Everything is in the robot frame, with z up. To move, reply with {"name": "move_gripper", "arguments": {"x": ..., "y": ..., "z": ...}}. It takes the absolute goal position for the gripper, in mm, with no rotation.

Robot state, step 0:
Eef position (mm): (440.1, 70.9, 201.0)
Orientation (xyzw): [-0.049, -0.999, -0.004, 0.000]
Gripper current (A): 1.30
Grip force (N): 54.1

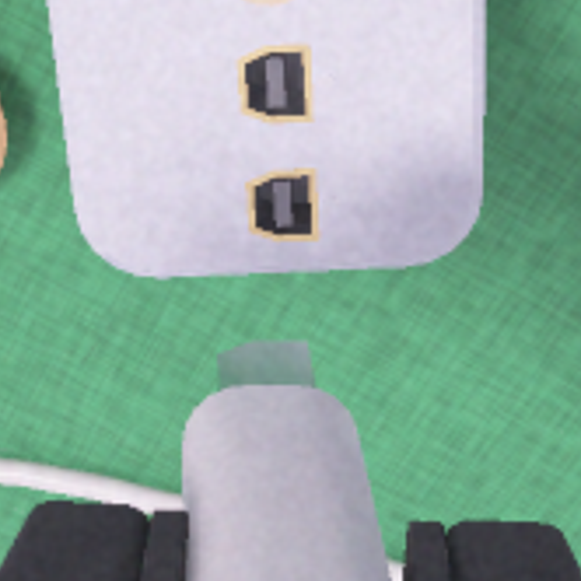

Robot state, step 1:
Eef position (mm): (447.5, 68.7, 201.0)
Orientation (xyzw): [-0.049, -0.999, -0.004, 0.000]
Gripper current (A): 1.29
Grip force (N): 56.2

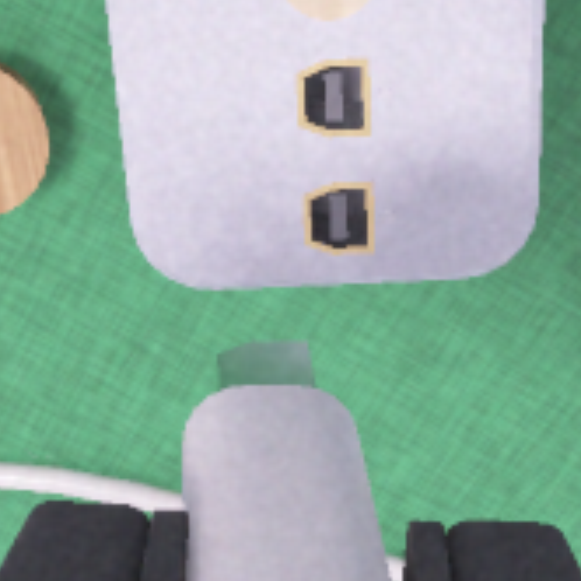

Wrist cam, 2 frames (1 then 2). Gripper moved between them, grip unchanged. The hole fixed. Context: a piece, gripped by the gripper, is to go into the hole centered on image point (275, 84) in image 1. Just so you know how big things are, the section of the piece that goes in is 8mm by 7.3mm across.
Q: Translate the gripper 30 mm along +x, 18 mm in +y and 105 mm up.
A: {"name": "move_gripper", "arguments": {"x": 477.5, "y": 86.7, "z": 306.0}}
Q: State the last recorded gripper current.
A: 1.29 A
